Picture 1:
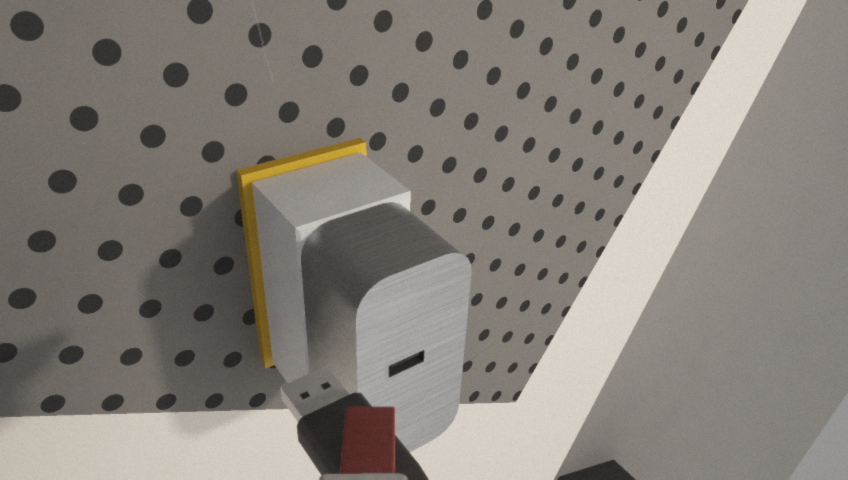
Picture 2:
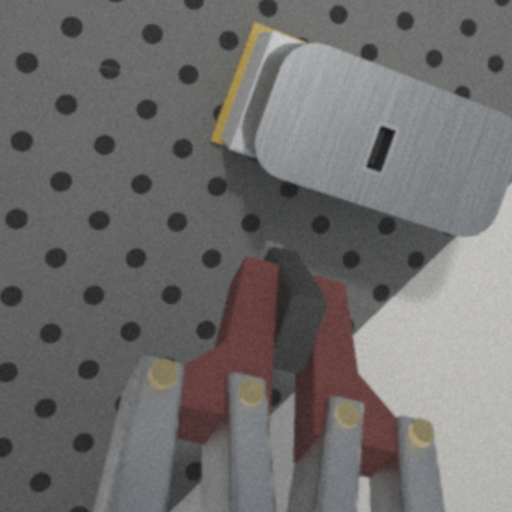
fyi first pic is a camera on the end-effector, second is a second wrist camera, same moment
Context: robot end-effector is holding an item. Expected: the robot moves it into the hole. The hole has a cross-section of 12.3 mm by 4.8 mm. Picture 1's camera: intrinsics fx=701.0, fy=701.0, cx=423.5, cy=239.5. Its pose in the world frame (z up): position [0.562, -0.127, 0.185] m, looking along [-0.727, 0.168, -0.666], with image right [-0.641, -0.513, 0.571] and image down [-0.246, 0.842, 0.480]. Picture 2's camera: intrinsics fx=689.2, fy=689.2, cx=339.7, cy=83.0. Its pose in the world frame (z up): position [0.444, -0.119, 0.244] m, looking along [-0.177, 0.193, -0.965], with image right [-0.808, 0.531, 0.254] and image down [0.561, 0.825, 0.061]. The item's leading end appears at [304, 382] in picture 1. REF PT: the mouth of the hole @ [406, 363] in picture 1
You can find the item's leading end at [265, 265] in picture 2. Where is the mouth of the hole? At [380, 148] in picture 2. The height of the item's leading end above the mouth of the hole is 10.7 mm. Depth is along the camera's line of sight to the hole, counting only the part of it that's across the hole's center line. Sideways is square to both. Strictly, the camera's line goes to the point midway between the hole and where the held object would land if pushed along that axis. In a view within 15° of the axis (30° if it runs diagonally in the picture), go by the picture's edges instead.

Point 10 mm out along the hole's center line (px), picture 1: [426, 385]

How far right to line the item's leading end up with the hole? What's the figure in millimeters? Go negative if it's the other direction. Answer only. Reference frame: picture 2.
33.4

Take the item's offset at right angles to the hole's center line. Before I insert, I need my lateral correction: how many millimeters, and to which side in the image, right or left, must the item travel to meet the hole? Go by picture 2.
33.4 mm, right
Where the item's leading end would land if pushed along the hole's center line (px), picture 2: [259, 252]

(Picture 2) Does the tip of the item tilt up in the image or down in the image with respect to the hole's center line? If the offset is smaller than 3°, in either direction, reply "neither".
neither
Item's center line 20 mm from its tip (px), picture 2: [279, 294]
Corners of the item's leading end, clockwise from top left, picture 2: [265, 239], [282, 244], [266, 290], [249, 285]
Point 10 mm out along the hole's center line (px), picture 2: [392, 154]
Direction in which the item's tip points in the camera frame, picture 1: [-0.57, -0.48, 0.67]
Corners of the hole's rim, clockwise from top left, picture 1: [388, 365], [424, 349], [424, 361], [388, 378]

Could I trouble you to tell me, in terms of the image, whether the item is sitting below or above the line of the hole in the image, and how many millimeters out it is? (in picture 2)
Below, 26.1 mm

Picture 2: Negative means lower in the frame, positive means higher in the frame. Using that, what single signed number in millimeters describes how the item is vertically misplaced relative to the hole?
-26.1 mm
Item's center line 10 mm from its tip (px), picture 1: [325, 409]

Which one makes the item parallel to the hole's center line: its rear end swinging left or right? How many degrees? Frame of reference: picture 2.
0°
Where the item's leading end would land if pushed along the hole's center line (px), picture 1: [284, 354]

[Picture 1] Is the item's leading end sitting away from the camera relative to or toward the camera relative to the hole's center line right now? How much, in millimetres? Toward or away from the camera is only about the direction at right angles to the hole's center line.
35.9 mm toward

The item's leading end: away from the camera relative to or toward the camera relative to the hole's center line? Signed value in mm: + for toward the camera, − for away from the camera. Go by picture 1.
35.9
